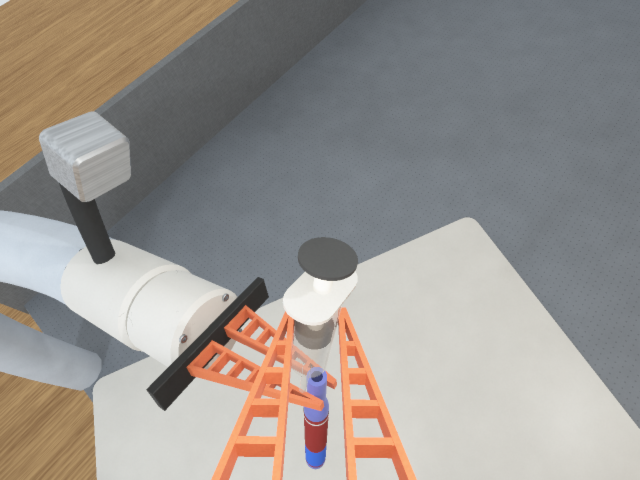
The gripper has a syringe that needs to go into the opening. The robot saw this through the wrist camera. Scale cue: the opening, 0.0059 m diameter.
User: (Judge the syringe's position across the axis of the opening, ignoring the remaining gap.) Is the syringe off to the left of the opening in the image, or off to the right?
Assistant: It's off to the left.

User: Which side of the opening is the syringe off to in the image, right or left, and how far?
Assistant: Left, 6.8 mm

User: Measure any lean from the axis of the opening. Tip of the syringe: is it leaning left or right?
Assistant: Left.

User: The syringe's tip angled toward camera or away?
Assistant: toward

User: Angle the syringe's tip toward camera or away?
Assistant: away

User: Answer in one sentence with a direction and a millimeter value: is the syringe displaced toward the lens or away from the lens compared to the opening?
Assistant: It is displaced 6.7 mm toward the lens.

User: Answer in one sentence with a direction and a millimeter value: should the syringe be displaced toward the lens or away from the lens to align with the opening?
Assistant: It should be displaced 6.7 mm away from the lens.

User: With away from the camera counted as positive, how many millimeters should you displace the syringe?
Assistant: 6.7 mm
